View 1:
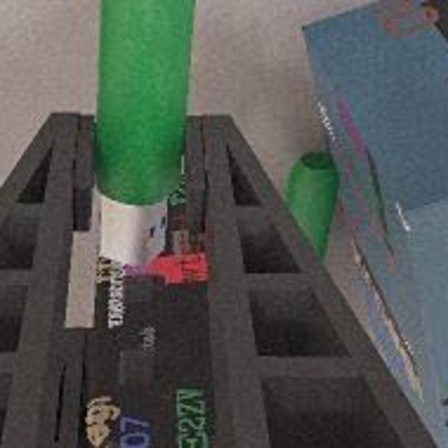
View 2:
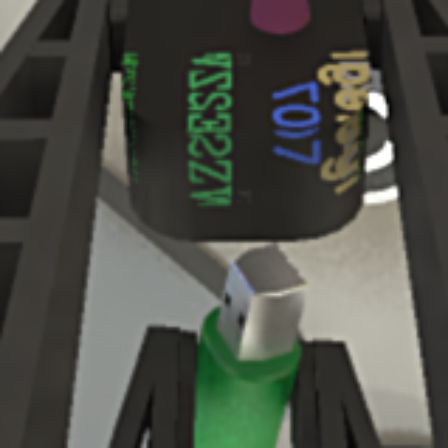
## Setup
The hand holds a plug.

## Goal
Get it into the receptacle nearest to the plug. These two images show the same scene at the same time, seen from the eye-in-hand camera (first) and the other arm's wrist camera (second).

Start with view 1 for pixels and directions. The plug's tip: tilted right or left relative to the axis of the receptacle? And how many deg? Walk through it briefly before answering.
Tip at (134, 251)
30 mm back along its center line: (144, 71)
If it were straight, that would be at (107, 71)
The difference has a component of 36.8 px right
At about 7.23 px/mm, that's 36.8 / 7.23 = 5.1 mm
Its rear end leans asin(5.1 / 30) = 10° that way, so its tip points left
So: 10 deg left

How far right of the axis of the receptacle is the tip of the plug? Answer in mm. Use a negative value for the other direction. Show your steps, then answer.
Tip at (134, 251), receptacle at (143, 365)
Gap along the axis ≈ 22.0 mm
Pushed straight in, it lands at (151, 365)
Its miss has a component of 8.1 px right
Scale that way ≈ 6.28 px/mm
Offset = 8.1 / 6.28 = 1.3 mm
So: 1.3

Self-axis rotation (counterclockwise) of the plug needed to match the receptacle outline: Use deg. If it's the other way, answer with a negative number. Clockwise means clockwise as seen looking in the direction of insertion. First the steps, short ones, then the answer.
Across its tip, its midline runs from (113, 243) to (155, 258)
Matched to the receptacle, that would run from (109, 250) to (158, 252)
So it's rolled about 29° clockwise
So: 29

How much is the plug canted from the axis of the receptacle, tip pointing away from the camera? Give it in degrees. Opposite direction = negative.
1
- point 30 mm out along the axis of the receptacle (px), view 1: (118, 206)
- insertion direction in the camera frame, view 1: [0.12, 0.88, 0.47]
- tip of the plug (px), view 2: (267, 269)
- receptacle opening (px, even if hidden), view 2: (279, 130)
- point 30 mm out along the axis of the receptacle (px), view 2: (278, 315)
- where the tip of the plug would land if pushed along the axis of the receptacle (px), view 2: (267, 131)

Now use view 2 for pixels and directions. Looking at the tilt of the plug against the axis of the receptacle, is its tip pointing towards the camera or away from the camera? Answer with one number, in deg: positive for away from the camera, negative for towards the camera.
1
